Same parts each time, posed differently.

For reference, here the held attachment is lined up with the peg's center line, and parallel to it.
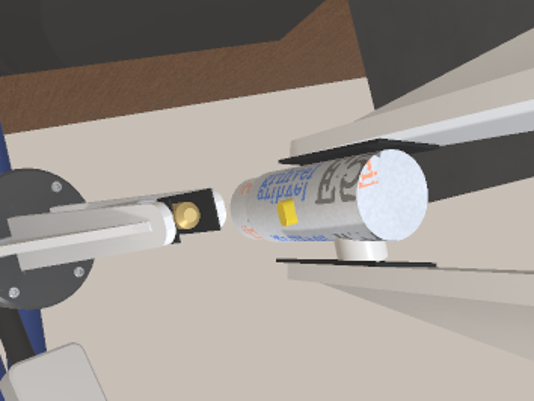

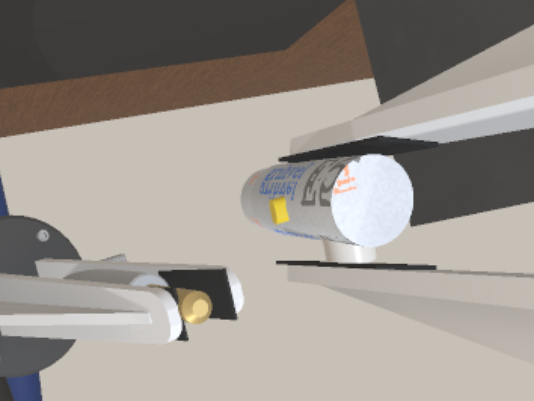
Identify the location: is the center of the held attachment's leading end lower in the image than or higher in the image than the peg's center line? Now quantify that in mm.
26.7 mm higher
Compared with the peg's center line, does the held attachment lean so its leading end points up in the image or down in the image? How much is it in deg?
4.6° up
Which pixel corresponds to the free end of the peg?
(200, 308)
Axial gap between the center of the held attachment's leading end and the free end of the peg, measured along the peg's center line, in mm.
1.4 mm

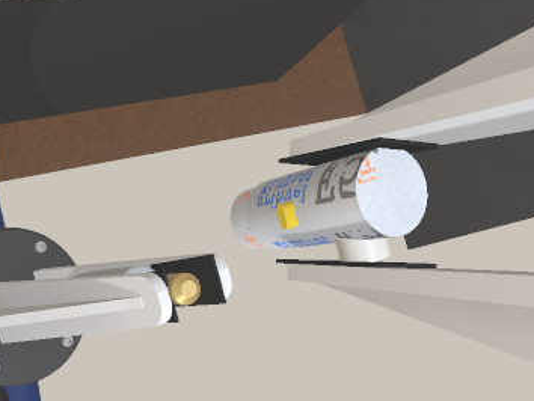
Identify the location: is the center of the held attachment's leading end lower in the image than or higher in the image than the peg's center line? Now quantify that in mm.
15.2 mm higher
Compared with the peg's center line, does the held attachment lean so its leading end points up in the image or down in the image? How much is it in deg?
0.0°
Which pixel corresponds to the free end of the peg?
(189, 288)
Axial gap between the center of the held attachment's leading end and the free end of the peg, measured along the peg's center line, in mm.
9.1 mm

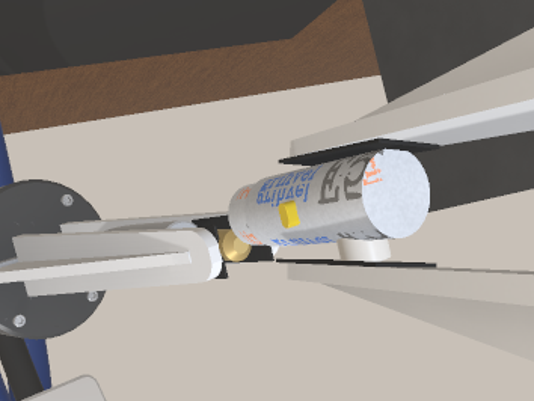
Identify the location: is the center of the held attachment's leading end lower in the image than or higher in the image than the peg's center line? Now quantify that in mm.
7.2 mm higher
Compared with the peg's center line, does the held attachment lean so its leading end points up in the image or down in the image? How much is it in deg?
2.3° down
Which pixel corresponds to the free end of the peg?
(241, 244)
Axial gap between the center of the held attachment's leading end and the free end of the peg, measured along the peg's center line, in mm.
0.5 mm

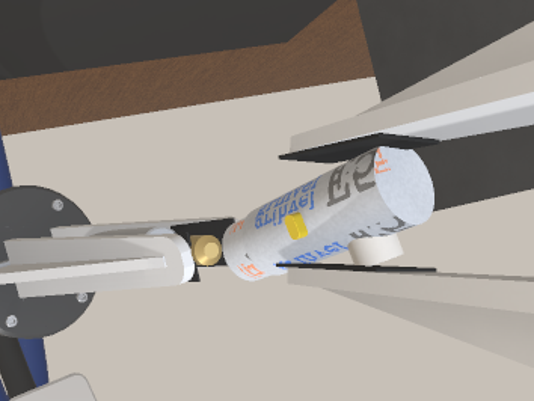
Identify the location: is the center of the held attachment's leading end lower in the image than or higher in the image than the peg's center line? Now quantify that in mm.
0.1 mm lower
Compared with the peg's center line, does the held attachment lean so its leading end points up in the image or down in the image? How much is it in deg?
16.2° down
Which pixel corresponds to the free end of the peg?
(211, 250)
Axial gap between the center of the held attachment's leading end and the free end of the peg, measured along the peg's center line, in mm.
14.1 mm

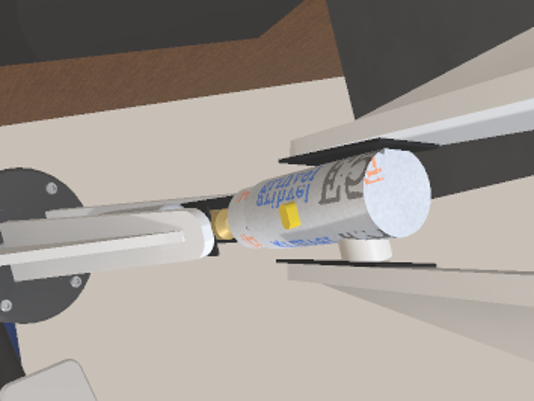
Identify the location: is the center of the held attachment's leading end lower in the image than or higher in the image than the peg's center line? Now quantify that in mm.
1.2 mm higher
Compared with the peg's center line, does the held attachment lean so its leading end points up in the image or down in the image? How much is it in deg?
3.6° down
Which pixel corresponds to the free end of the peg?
(232, 223)
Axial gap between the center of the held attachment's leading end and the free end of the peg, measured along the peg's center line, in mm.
11.0 mm

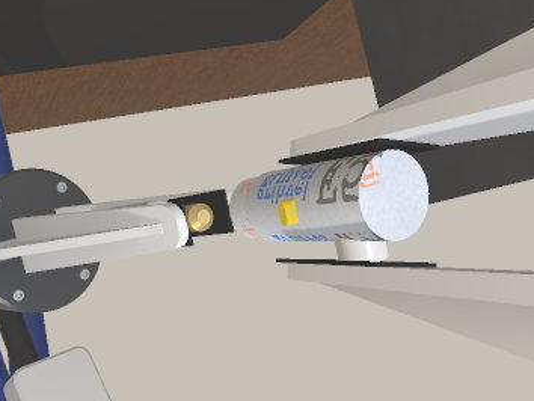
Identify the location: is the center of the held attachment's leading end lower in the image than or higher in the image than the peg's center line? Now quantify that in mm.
1.1 mm higher
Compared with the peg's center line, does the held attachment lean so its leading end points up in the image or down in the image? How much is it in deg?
0.3° up
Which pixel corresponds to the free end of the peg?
(203, 217)
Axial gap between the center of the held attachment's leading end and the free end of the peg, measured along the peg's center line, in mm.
29.9 mm
